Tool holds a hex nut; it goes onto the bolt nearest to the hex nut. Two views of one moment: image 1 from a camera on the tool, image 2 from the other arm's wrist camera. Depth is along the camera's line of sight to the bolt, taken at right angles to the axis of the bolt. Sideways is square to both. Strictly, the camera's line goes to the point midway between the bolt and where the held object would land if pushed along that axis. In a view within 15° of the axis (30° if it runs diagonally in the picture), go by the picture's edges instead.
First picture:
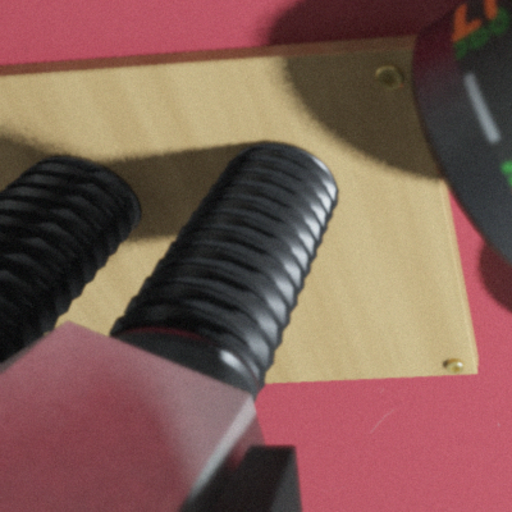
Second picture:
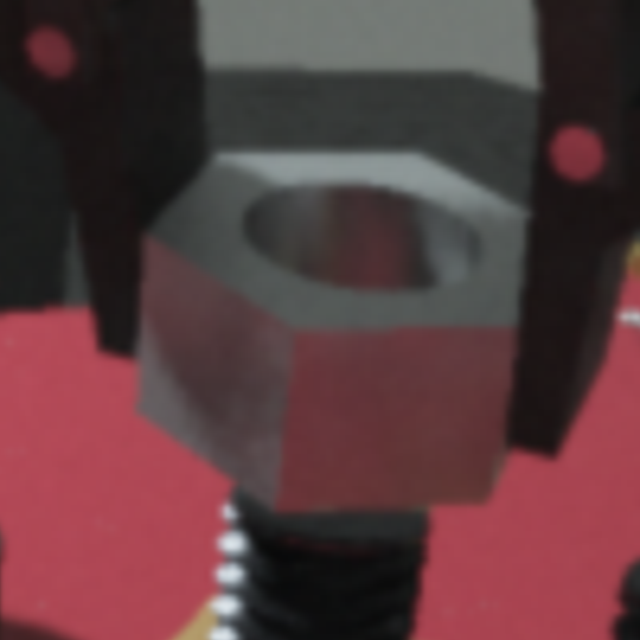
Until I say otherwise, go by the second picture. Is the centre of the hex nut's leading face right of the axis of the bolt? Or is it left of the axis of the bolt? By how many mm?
0.5 mm left

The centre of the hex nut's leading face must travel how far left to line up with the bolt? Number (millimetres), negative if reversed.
-0.5

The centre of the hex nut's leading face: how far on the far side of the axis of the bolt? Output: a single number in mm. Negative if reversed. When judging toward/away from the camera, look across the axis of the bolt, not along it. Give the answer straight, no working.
-1.1

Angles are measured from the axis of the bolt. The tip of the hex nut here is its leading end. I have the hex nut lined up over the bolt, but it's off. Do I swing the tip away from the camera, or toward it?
Toward the camera.

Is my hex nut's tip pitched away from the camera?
Yes.
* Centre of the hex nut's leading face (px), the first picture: [129, 458]
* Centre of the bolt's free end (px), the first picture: [174, 385]
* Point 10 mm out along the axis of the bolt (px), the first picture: [135, 456]
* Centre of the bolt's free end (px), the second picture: [331, 502]
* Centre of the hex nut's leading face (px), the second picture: [339, 410]
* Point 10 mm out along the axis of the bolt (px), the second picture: [343, 415]
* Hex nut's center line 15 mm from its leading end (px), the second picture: [356, 283]
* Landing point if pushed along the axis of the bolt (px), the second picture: [326, 504]
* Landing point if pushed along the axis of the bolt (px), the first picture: [172, 380]
